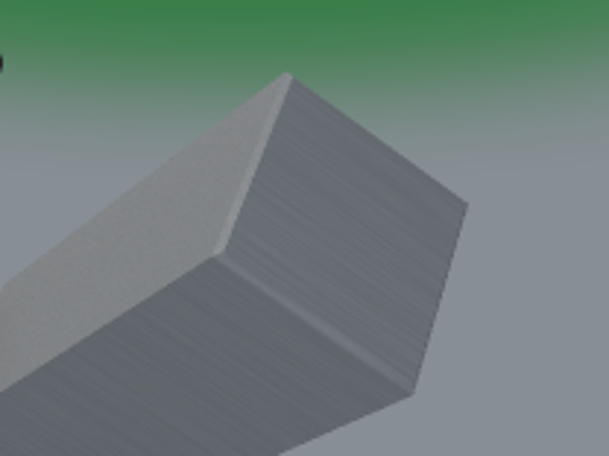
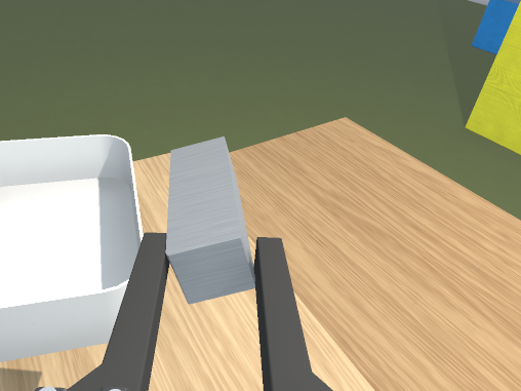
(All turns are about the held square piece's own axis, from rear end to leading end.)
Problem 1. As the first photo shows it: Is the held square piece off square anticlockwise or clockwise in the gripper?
Clockwise

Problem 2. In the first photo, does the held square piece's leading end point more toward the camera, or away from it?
Toward

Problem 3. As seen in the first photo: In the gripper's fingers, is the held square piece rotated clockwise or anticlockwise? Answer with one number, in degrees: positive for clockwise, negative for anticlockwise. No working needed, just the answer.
17

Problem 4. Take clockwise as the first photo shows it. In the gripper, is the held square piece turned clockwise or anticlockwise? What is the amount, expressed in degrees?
Clockwise, 17°
